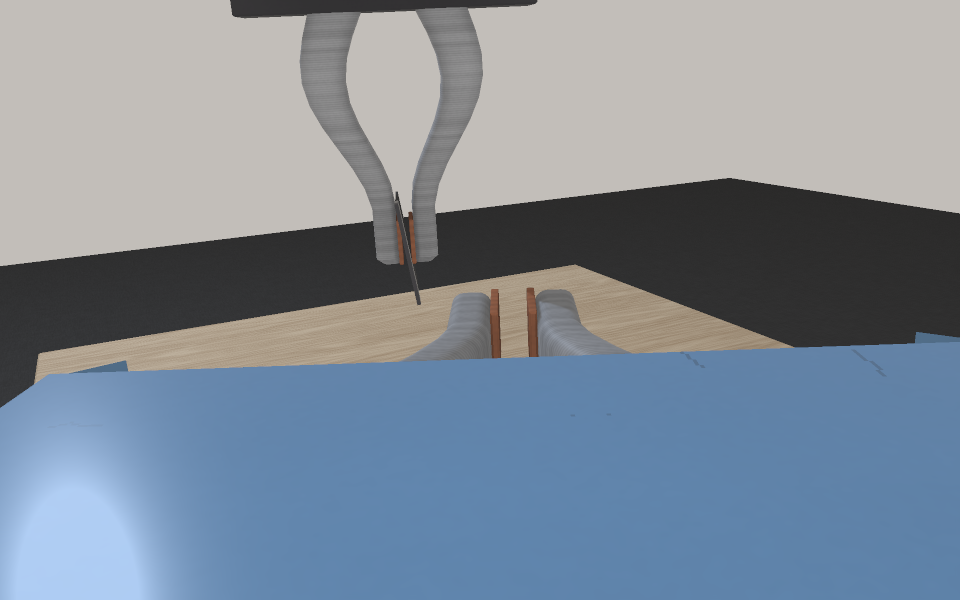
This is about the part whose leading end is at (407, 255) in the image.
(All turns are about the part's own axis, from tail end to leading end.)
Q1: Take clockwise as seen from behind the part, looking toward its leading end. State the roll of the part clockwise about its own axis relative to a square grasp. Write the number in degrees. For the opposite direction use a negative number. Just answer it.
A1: +8
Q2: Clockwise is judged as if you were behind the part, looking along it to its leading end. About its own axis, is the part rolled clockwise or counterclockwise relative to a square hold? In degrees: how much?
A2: Clockwise, 8 degrees
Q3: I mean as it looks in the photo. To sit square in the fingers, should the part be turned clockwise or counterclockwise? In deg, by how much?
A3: Clockwise, 8 degrees
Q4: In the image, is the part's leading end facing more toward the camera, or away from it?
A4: Toward
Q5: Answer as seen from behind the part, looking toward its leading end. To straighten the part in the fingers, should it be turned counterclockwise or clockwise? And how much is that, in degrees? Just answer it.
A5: Counterclockwise, 8 degrees
